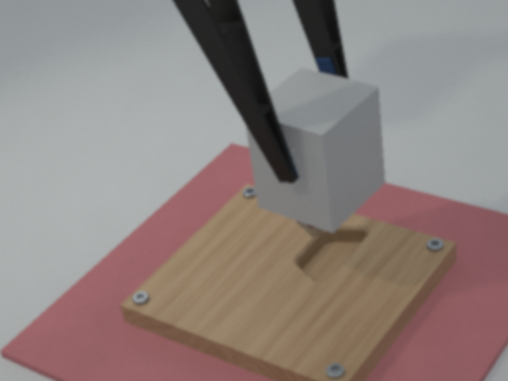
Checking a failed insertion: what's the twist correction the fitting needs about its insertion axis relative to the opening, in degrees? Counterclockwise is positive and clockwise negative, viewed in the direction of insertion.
3°

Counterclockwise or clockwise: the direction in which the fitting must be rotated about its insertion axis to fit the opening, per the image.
counterclockwise

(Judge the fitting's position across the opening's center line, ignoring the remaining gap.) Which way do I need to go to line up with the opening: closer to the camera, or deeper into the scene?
Deeper into the scene.
